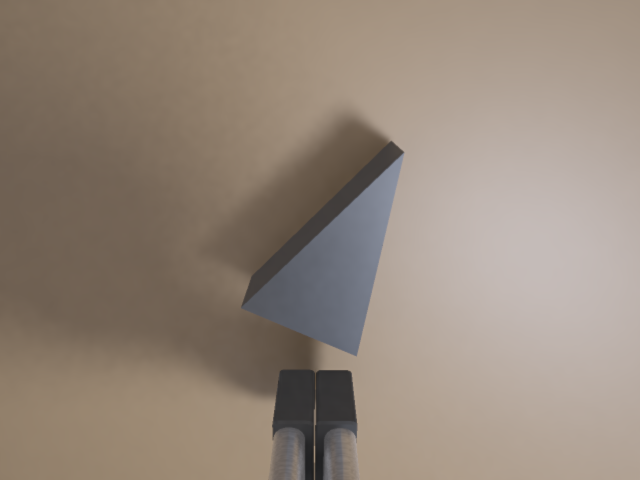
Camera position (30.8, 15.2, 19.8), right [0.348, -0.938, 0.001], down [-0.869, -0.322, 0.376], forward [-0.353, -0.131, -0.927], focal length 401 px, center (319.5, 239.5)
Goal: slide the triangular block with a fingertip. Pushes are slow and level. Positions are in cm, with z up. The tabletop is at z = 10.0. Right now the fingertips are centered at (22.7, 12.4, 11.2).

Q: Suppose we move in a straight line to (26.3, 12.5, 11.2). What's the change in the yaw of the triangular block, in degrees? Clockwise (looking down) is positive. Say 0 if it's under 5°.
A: -36

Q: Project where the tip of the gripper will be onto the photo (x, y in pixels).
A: (360, 299)

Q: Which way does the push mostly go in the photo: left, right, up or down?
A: up

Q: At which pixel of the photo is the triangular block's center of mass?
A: (330, 264)

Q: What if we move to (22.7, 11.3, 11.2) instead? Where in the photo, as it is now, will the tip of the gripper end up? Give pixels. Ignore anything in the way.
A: (351, 417)
